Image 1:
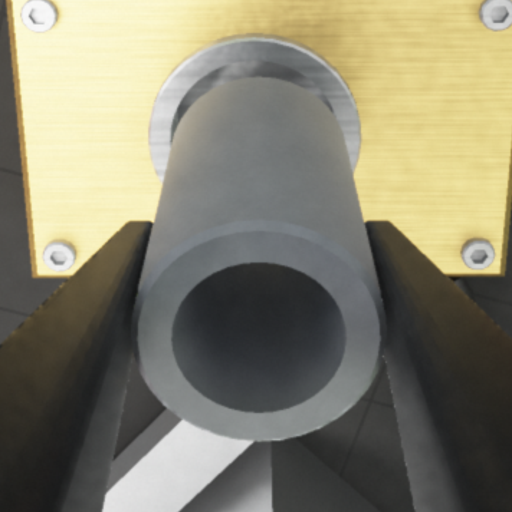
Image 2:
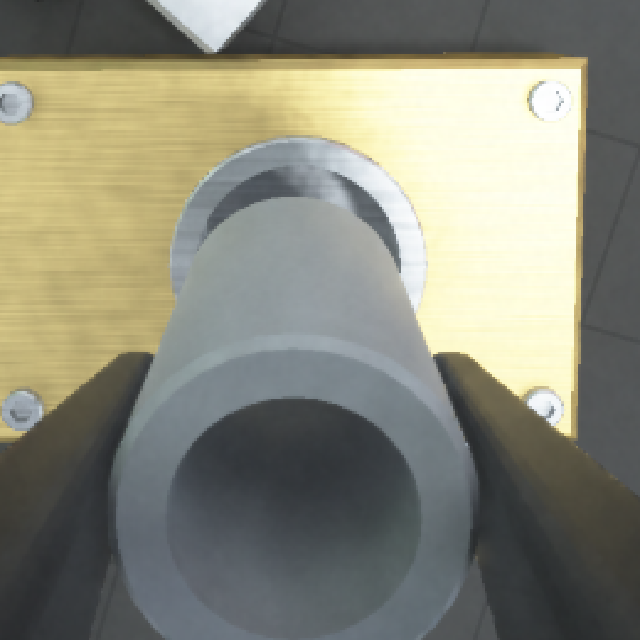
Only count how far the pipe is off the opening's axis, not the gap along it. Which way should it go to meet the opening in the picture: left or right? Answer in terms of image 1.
Left

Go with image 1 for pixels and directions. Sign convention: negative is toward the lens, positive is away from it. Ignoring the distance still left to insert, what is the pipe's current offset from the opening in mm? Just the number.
-1.4
